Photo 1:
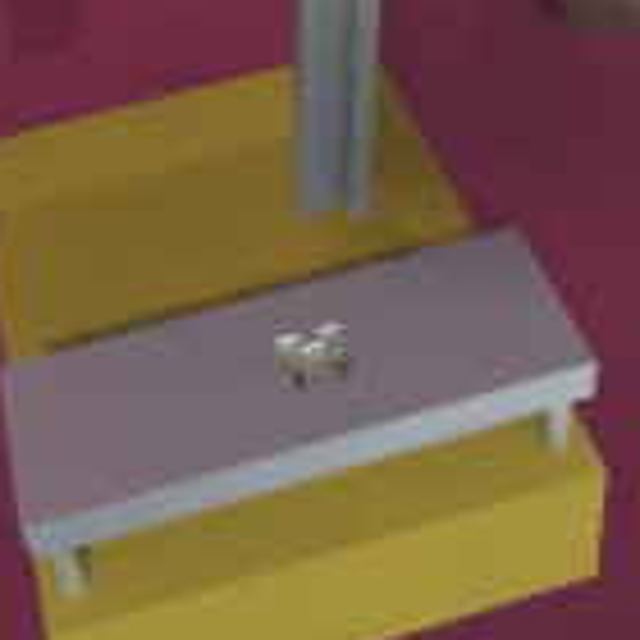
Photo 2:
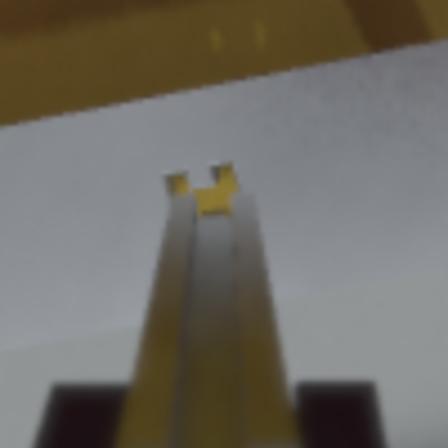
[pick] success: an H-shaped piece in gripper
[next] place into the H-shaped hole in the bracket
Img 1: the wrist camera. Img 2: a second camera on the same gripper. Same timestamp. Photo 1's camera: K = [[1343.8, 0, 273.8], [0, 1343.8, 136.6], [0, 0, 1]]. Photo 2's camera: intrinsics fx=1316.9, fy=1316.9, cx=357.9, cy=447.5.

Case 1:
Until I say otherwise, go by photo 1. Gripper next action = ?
Swing the H-shaped piece's rear end 6° to the left, pivoting on its leading end. Twist it 11° anticlockwise, as seen from its rear end. Move the H-shaped piece 4.6 mm to the left and 1.2 mm toward the viewer. Then guide it straight in.
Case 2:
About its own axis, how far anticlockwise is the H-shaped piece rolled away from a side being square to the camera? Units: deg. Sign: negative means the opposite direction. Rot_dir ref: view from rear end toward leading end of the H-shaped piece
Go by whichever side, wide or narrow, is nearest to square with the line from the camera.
8
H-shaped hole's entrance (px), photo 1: (316, 356)
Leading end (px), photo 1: (329, 194)
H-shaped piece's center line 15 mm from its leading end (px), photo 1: (331, 110)
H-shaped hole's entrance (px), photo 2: (205, 202)
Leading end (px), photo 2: (214, 233)
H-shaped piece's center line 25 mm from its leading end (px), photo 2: (214, 279)
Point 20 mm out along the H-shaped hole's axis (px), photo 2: (187, 226)
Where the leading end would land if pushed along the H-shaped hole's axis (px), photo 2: (239, 194)
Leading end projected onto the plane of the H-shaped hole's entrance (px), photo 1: (346, 347)
